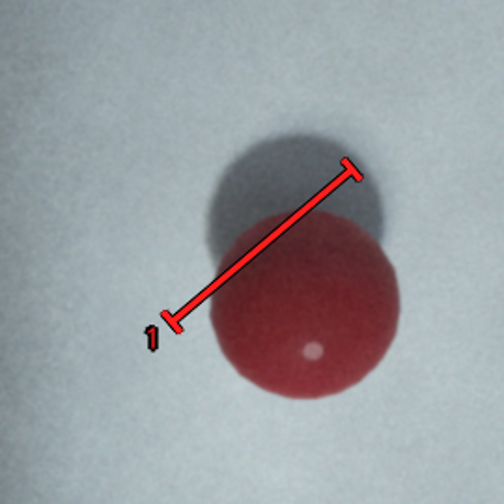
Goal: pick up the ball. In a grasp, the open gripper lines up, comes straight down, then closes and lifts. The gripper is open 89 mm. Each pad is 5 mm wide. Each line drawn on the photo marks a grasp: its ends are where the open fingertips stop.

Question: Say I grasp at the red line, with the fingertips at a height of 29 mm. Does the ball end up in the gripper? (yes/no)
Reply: no
